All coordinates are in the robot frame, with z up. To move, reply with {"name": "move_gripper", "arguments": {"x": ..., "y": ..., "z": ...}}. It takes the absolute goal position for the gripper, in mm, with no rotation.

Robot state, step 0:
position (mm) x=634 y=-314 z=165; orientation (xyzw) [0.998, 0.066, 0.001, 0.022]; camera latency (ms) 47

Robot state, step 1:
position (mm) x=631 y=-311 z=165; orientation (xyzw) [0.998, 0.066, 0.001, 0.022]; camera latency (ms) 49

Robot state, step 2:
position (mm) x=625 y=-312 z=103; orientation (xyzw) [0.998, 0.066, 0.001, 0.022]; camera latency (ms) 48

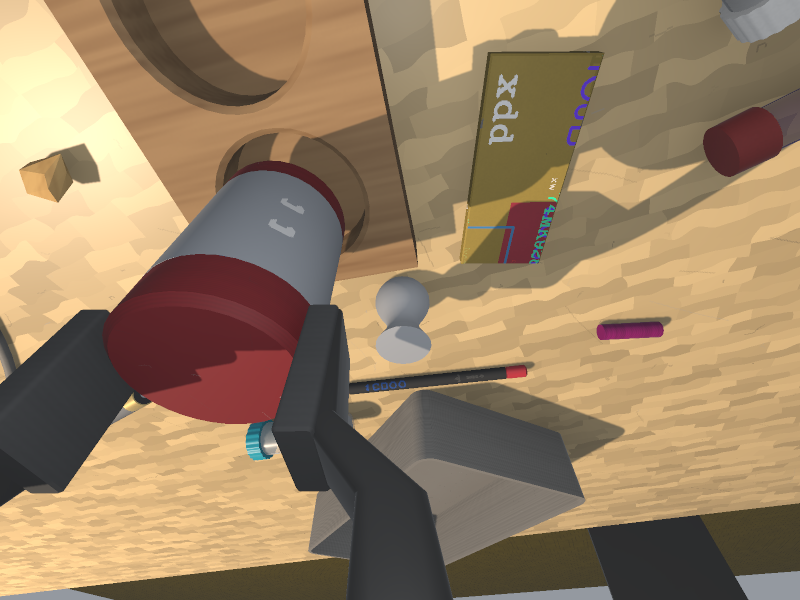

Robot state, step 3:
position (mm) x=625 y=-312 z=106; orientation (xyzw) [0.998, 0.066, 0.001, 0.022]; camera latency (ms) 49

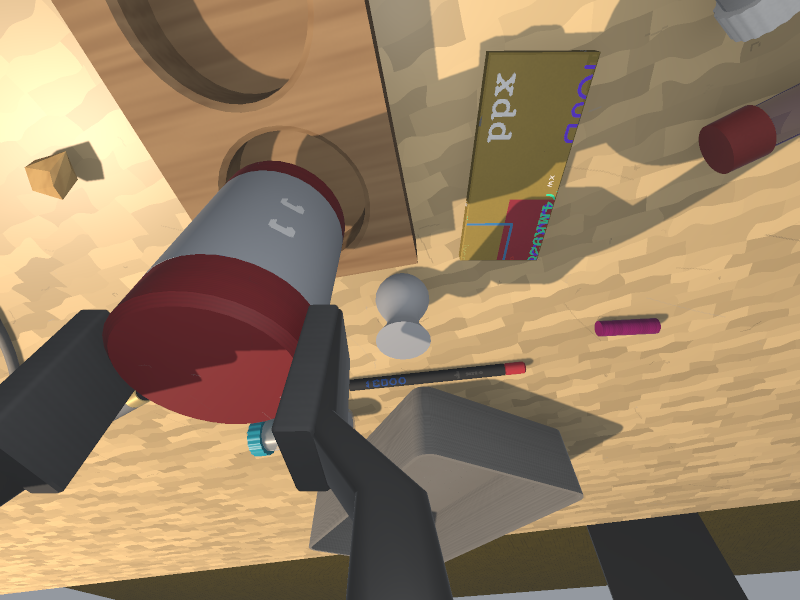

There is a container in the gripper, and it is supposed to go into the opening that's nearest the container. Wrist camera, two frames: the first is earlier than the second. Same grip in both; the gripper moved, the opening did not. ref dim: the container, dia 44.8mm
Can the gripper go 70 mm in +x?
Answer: {"name": "move_gripper", "arguments": {"x": 695, "y": -312, "z": 106}}
